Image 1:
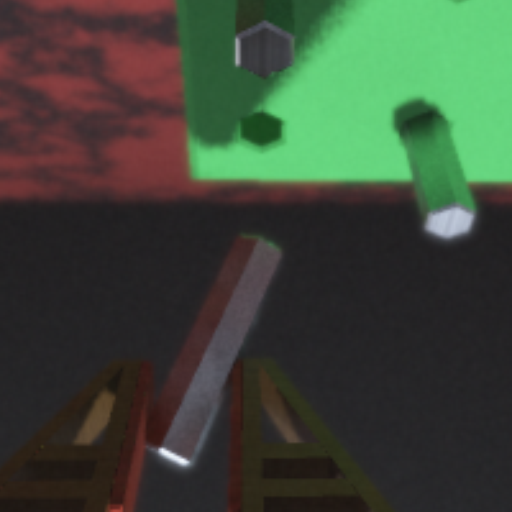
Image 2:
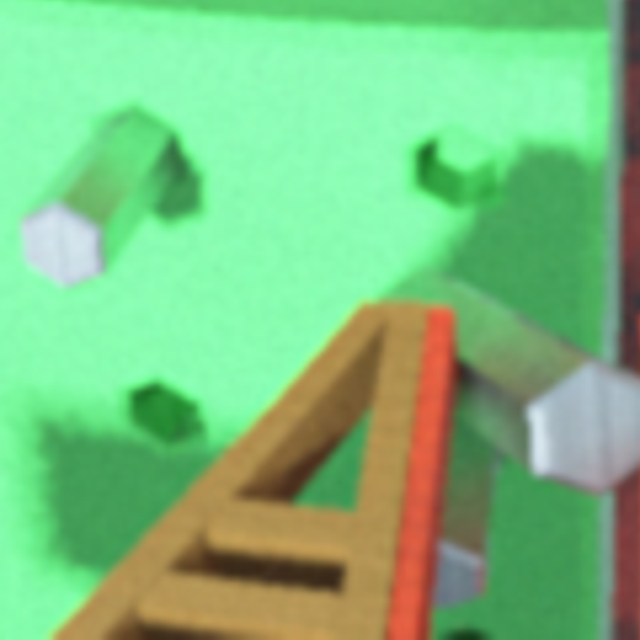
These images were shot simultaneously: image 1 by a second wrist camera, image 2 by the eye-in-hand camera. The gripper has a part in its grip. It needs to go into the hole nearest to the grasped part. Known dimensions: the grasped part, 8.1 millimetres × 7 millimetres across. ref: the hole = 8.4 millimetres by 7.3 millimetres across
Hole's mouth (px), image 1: (261, 132)
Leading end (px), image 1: (261, 246)
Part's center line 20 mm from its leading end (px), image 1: (201, 375)
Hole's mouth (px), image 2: (454, 174)
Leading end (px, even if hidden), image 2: (422, 317)
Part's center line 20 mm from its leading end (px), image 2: (525, 385)
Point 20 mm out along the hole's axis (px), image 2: (431, 280)
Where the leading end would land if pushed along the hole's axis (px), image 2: (454, 174)
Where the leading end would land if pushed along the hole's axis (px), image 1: (261, 132)
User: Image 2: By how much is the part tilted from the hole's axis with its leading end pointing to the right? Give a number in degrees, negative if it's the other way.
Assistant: -19
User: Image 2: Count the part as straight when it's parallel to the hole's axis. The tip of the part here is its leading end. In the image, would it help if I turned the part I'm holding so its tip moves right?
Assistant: Yes
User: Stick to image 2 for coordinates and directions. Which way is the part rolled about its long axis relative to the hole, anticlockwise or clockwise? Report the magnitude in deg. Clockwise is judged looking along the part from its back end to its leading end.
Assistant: 0°
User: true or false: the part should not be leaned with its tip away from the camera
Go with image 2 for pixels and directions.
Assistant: true
